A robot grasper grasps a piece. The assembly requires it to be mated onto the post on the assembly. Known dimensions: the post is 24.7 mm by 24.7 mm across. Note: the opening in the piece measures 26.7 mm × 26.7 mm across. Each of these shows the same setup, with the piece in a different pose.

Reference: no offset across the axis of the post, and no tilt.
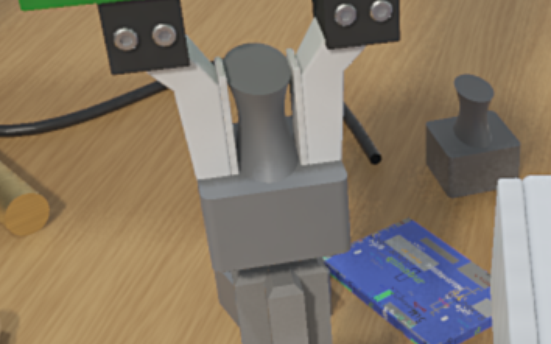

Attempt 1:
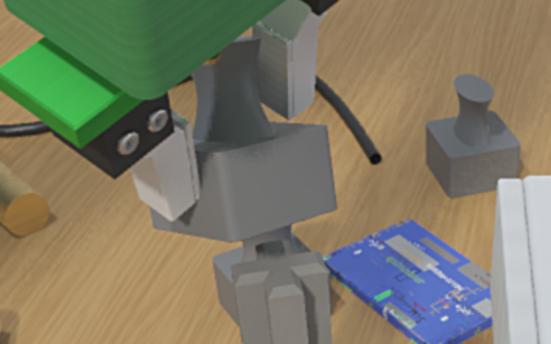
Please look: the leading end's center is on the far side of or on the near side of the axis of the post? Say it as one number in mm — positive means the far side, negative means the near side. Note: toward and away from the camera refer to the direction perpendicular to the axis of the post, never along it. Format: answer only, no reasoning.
-2.0

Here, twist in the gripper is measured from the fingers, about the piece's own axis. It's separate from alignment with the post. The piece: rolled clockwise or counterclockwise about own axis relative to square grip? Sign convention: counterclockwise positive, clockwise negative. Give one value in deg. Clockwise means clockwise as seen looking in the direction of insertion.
2.1

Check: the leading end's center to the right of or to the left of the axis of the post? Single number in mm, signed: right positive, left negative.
-6.9

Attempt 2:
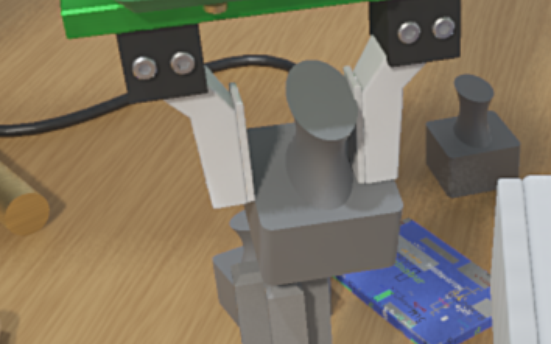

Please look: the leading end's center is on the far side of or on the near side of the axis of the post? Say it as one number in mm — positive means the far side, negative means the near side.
1.4

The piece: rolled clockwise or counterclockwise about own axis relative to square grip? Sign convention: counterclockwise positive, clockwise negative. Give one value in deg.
-0.2

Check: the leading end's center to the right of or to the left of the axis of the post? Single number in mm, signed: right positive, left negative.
11.2

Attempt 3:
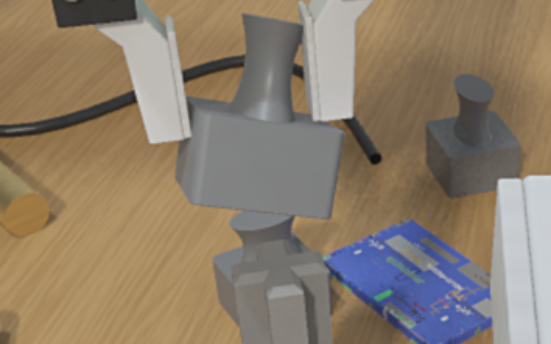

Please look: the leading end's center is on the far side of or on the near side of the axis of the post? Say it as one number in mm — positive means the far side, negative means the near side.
0.0

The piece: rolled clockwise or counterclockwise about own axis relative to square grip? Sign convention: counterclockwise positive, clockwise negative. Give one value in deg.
5.3

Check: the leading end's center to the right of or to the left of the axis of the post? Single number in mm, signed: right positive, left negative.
-5.1

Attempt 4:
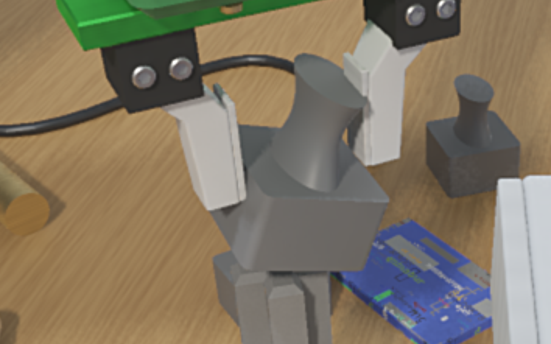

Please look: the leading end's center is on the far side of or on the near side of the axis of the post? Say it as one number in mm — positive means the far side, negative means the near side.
0.3

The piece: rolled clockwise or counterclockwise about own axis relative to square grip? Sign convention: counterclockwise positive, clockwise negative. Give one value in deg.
-0.8

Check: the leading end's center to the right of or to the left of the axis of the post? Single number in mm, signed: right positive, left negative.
1.9

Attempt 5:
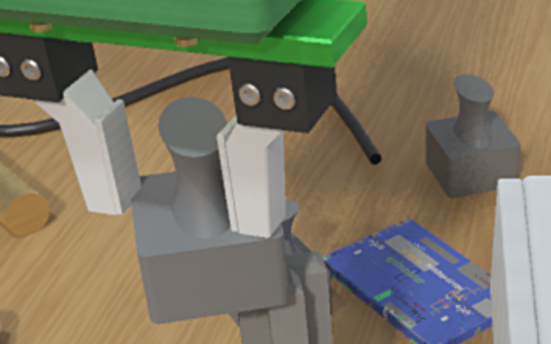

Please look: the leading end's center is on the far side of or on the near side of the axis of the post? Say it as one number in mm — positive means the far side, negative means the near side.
-2.3

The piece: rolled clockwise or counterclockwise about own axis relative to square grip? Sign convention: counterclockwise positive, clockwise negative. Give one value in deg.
31.4

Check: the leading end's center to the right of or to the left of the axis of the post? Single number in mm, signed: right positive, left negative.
-17.1
